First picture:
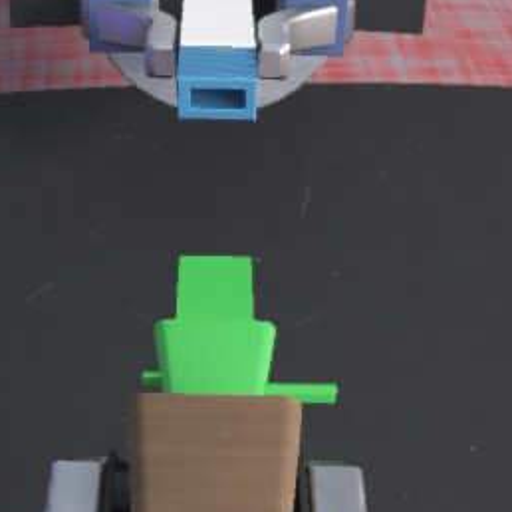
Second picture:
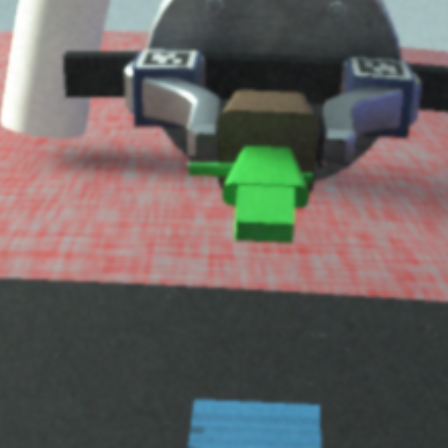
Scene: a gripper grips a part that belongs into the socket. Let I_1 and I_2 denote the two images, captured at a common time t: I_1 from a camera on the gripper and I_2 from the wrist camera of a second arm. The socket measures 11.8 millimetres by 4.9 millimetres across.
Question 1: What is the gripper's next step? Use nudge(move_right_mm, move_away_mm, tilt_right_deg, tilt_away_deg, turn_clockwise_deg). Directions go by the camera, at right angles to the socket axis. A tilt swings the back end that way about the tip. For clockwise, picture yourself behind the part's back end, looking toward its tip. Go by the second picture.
nudge(0.0, 0.0, 0, 0, 0)
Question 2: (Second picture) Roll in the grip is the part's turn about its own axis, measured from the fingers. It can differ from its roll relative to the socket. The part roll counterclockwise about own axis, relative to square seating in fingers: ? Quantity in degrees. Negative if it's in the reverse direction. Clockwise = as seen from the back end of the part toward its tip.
0
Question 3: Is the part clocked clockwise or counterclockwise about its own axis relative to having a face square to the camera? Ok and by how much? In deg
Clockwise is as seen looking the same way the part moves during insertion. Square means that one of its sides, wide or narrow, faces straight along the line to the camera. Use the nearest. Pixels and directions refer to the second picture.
0 deg
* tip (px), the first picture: [215, 266]
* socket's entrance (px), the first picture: [216, 99]
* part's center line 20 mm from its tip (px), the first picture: [214, 353]
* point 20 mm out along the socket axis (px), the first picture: [216, 147]
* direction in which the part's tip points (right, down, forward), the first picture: [0.03, -0.69, 0.72]
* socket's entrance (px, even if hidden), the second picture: [255, 428]
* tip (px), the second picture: [264, 232]
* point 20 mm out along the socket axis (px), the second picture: [259, 345]
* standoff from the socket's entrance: 57.0 mm
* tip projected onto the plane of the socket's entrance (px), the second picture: [255, 428]
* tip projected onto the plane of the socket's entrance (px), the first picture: [216, 99]
